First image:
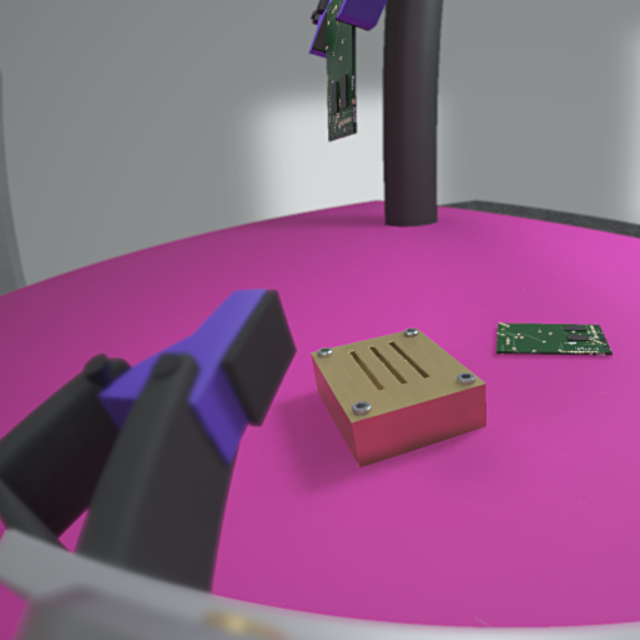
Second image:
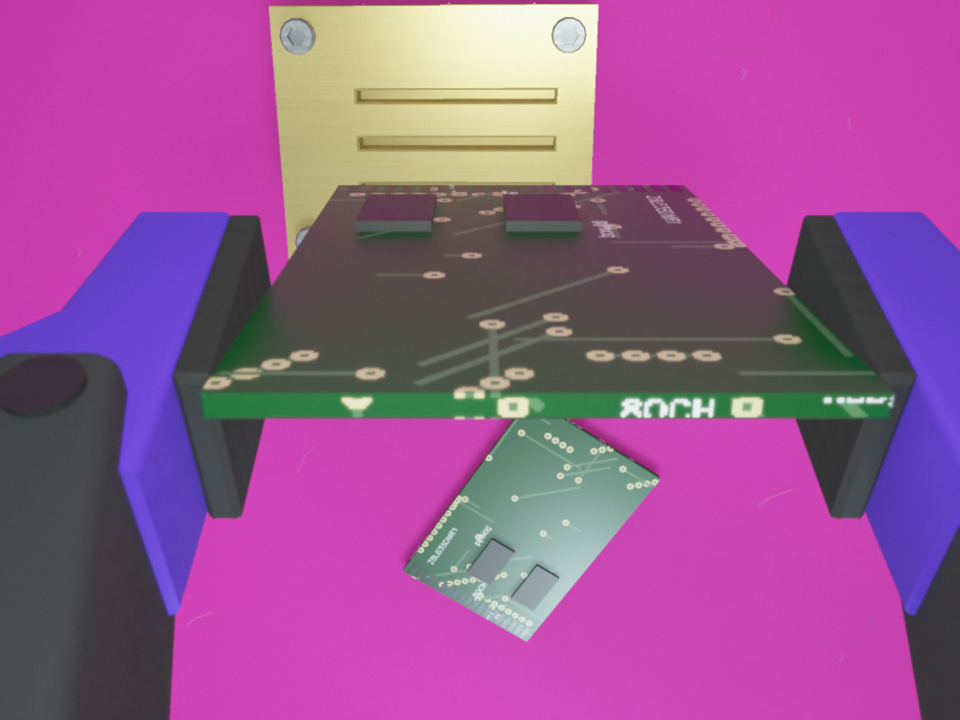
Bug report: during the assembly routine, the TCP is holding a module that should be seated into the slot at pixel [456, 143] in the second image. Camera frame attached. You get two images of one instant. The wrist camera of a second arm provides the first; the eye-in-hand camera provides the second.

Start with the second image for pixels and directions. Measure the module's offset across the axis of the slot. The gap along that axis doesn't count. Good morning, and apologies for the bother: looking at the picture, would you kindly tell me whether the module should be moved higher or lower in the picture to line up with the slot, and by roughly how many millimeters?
Lower, by 8.4 mm
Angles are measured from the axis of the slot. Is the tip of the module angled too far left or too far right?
Too far left
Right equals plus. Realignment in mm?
-11.9 mm
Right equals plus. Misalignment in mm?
11.9 mm
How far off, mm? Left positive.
-11.9 mm
